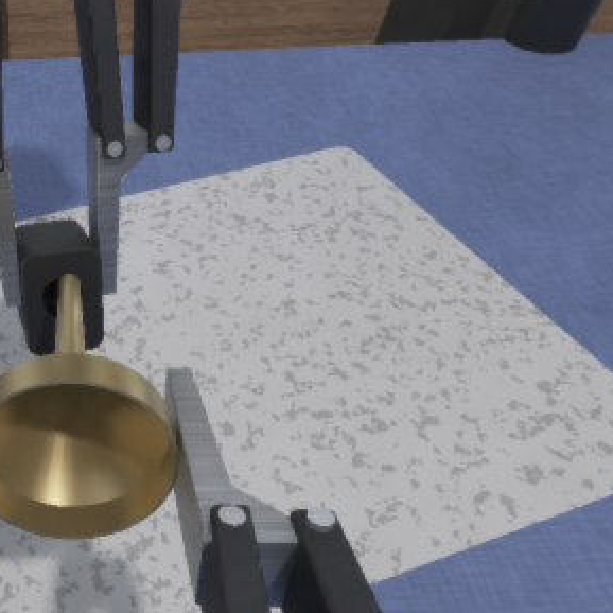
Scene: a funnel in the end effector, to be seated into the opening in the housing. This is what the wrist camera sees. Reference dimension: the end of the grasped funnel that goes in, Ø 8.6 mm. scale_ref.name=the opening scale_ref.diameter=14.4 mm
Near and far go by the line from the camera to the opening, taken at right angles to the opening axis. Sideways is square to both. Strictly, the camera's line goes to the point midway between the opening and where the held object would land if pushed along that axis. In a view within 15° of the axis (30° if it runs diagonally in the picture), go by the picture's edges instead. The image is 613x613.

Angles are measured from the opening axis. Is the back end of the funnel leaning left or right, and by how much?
Left, 12°

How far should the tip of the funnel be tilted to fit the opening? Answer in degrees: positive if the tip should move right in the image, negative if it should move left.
-12°

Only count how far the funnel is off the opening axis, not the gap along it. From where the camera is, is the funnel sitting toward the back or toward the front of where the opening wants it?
front

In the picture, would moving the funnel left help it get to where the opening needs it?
Yes

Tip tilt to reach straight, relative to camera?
3° away from the camera.

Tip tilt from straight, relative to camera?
3° toward the camera.

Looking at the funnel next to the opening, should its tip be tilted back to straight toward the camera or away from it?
Its tip should be tilted back away from the camera.
